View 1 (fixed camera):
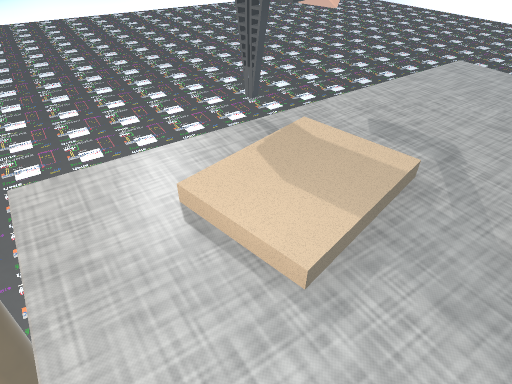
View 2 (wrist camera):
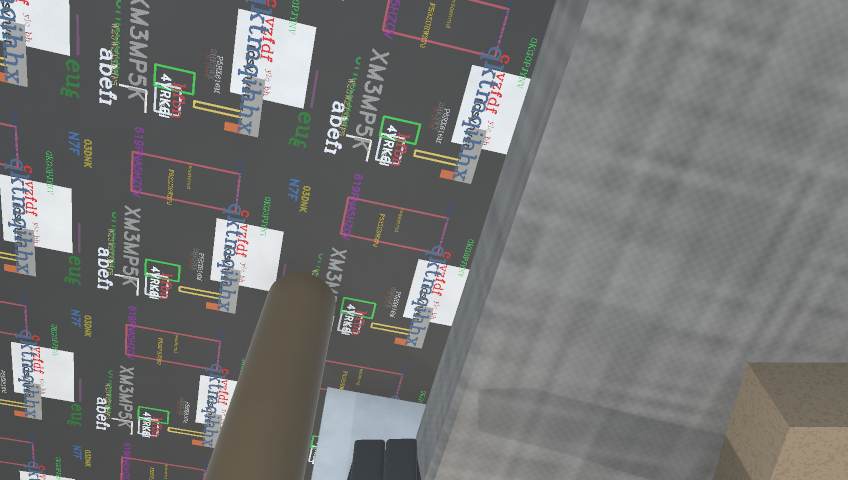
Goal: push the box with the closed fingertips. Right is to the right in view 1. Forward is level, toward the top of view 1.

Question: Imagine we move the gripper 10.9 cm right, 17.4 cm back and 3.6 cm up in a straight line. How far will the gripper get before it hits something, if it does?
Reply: All the way
